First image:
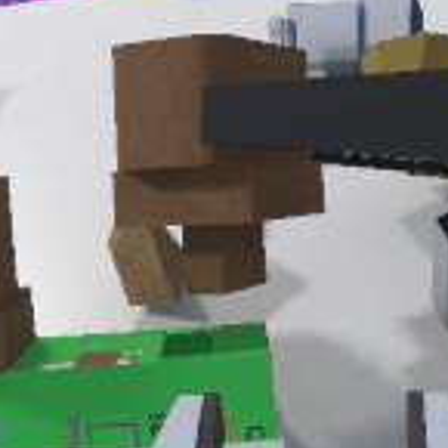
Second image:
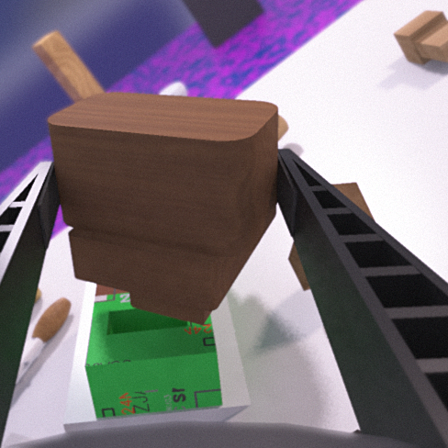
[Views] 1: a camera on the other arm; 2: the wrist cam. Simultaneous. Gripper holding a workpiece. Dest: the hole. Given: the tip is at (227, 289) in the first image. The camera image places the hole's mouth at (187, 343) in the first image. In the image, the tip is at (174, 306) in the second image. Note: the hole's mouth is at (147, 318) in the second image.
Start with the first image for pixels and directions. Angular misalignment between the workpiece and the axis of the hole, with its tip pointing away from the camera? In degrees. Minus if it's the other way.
-3

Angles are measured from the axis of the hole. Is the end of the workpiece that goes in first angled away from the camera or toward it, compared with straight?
toward

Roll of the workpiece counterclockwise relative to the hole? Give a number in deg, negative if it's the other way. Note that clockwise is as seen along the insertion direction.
-28

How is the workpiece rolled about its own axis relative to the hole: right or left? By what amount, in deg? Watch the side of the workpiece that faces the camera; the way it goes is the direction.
28° left

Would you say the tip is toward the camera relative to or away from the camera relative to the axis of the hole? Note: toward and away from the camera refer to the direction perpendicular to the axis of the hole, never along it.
Away

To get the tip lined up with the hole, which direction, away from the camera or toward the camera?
Toward

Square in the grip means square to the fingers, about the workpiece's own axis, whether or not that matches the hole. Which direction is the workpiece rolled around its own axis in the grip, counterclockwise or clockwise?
Clockwise
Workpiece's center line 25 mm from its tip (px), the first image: (221, 179)
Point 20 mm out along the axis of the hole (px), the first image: (180, 253)
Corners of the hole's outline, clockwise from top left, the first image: (165, 334), (213, 331), (212, 352), (159, 356)
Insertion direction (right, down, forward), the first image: [0.06, 0.99, 0.08]
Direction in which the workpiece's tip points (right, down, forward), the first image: [0.06, 1.00, 0.02]
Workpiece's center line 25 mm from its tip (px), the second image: (168, 225)
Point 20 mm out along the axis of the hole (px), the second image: (137, 260)
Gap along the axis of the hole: 10 mm
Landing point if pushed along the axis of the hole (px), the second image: (178, 336)
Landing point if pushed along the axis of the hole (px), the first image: (231, 332)

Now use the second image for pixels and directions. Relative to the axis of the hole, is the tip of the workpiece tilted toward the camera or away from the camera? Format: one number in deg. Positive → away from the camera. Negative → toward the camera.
1
